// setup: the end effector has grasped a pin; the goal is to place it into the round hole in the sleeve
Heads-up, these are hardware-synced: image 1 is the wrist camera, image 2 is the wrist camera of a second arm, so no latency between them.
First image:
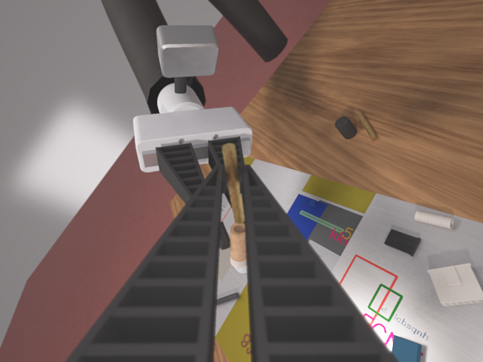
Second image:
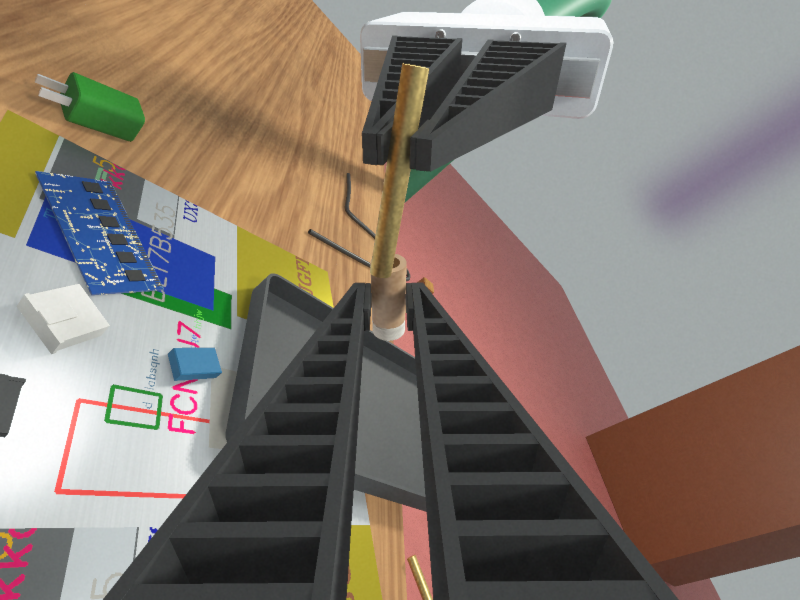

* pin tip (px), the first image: [239, 219]
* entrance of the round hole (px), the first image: [239, 229]
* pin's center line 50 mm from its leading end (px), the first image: [230, 161]
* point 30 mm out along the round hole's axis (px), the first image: [240, 190]
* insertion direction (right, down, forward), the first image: [-0.01, 0.84, 0.54]
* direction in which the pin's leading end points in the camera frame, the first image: [0.10, 0.72, 0.68]
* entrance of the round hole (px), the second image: [388, 262]
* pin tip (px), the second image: [380, 273]
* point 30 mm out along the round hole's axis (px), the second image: [388, 176]
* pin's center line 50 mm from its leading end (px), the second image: [409, 105]
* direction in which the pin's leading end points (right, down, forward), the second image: [-0.16, 0.85, 0.50]
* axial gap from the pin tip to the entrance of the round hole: 0.9 mm
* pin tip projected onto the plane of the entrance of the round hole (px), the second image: [380, 275]
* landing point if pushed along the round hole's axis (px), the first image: [239, 220]
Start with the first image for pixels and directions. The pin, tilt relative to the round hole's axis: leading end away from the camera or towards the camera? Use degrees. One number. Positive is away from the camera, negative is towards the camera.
11
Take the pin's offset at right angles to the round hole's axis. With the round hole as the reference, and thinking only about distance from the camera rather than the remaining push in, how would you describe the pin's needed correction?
Closer to the camera
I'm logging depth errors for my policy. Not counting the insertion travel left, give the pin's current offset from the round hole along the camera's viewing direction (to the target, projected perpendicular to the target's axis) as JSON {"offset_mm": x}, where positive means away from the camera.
{"offset_mm": 8.1}
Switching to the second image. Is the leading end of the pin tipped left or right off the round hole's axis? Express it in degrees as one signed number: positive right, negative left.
-10
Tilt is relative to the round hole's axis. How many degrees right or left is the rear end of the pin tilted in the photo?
10° right.
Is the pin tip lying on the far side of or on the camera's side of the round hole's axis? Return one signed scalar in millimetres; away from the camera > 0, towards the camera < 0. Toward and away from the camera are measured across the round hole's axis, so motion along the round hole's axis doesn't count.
-7.7
